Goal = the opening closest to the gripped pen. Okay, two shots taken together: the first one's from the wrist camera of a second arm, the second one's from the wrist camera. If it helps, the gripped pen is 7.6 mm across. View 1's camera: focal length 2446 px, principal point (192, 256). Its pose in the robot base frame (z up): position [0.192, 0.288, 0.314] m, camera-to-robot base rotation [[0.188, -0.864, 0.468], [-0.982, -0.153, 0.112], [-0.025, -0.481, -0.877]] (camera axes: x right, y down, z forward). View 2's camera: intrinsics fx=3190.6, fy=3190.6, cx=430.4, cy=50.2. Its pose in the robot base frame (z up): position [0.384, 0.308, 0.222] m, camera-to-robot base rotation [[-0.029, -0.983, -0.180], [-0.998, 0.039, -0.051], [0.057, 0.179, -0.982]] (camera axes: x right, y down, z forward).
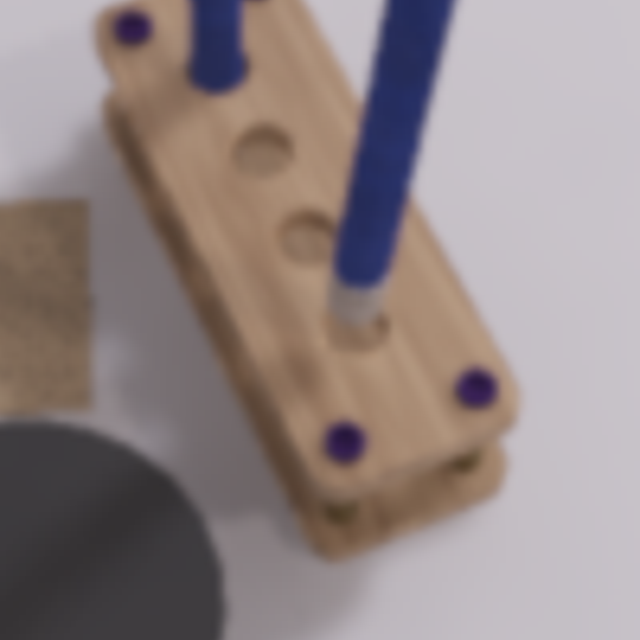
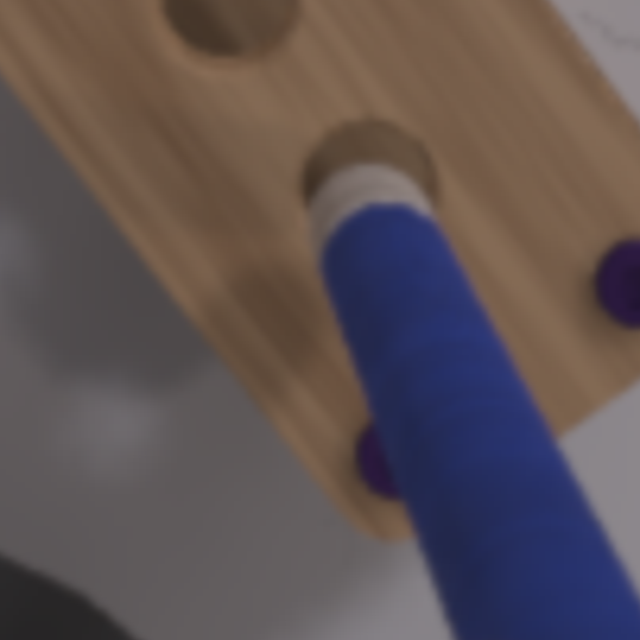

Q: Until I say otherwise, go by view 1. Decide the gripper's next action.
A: Swing the gripped pen's rear end 4 degrees left, pivoting on its leading end. Then push it straight in.
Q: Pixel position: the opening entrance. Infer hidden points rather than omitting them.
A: (353, 326)
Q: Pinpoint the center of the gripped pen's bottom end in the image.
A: (353, 302)
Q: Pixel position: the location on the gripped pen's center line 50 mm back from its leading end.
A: (398, 101)
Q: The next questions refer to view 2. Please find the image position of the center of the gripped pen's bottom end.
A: (366, 222)
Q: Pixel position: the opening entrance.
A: (365, 192)
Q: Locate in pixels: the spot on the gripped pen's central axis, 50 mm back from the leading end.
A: (482, 479)
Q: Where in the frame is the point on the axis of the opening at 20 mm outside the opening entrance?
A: (378, 270)
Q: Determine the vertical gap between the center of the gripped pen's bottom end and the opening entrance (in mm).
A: 7.3 mm
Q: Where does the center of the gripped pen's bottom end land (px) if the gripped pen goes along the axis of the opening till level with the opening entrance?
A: (362, 195)
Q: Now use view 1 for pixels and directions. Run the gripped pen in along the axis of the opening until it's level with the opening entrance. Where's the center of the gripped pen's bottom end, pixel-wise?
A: (351, 327)
